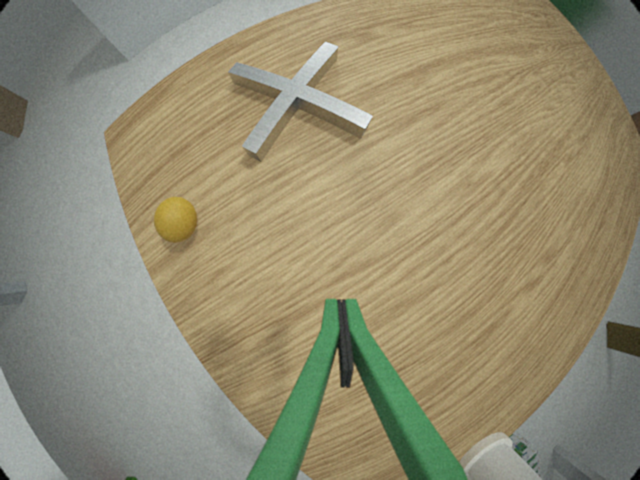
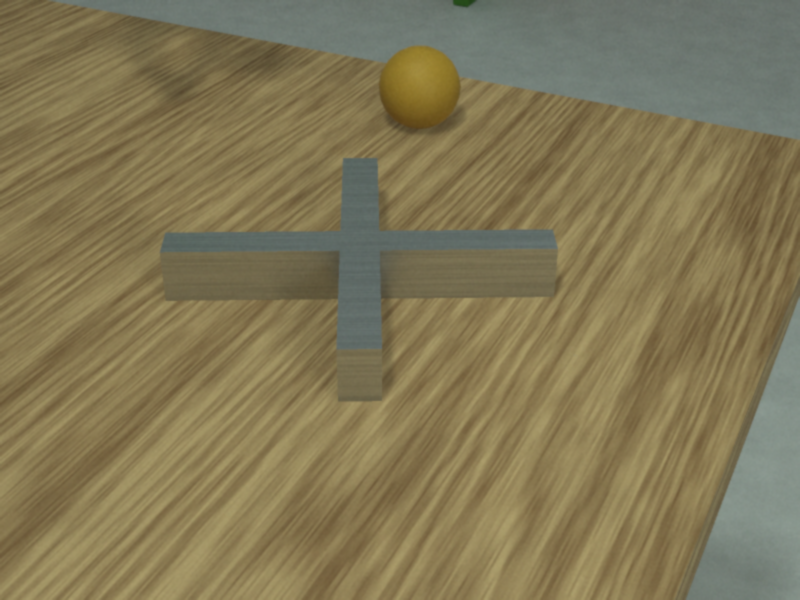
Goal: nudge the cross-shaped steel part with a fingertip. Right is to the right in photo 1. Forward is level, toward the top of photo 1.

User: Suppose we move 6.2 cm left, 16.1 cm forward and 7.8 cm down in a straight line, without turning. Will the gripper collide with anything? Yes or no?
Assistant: No
